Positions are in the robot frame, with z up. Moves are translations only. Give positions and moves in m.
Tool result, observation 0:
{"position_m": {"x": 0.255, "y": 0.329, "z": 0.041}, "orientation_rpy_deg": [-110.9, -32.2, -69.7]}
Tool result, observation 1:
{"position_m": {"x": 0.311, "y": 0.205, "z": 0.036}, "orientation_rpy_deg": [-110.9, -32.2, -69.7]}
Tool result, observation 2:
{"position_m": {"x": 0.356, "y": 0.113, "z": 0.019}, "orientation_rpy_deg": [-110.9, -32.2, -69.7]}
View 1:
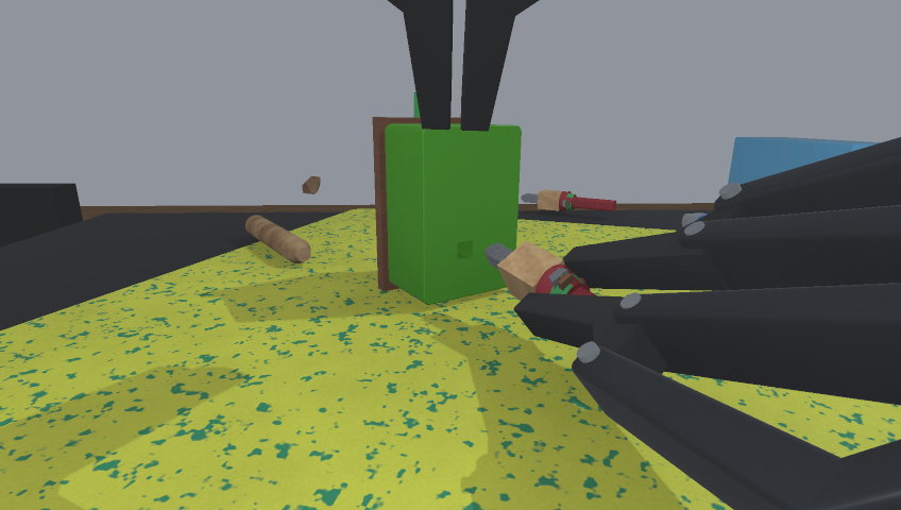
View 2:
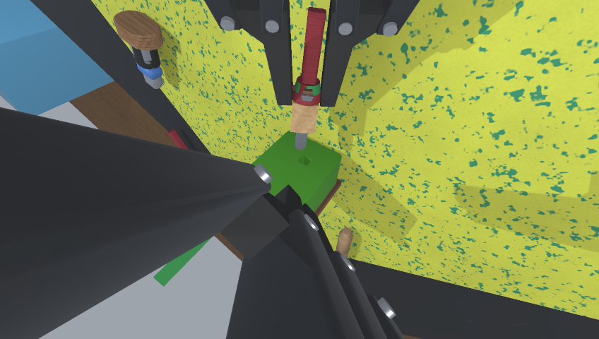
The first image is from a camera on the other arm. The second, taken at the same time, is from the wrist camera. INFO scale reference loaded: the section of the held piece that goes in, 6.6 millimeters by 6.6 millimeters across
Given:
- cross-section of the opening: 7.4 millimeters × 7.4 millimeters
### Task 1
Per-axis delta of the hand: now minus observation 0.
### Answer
{"x": 0.101, "y": -0.216, "z": -0.022}

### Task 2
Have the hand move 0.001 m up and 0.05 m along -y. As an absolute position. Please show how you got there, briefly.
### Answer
Now at {"x": 0.356, "y": 0.113, "z": 0.019}
Move by {"x": 0.000, "y": -0.050, "z": 0.001}
x: 0.356 + 0.000 = 0.356
y: 0.113 - 0.050 = 0.063
z: 0.019 + 0.001 = 0.020
Answer: {"x": 0.356, "y": 0.063, "z": 0.020}

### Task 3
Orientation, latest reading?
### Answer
[-110.9, -32.2, -69.7]
